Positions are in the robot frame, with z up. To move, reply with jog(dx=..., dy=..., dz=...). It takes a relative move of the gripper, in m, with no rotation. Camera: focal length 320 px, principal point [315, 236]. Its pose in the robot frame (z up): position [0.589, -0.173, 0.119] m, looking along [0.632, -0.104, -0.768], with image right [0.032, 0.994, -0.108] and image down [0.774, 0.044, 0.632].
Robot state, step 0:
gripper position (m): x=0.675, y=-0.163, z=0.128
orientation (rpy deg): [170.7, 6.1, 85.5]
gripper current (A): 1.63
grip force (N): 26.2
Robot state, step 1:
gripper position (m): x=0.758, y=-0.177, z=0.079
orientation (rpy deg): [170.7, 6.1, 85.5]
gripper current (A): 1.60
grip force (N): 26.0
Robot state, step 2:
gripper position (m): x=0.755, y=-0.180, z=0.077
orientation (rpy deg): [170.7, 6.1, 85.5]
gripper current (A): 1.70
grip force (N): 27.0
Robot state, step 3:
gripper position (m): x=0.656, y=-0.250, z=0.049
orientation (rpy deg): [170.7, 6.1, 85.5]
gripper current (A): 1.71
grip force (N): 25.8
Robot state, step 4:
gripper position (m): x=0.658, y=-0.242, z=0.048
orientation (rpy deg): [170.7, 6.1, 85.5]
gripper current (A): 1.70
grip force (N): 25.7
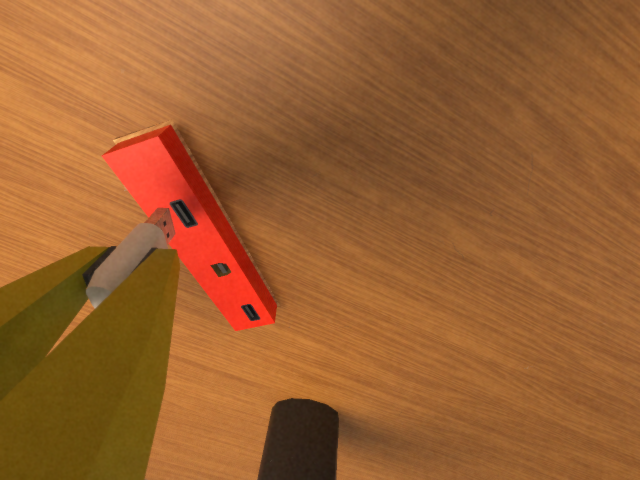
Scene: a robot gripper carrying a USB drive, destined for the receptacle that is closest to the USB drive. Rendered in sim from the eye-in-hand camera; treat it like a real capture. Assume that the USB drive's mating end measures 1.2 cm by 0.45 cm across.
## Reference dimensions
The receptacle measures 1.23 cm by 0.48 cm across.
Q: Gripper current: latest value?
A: 1.70 A

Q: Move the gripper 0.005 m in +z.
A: jog(dx=0.000, dy=0.000, dz=0.005)
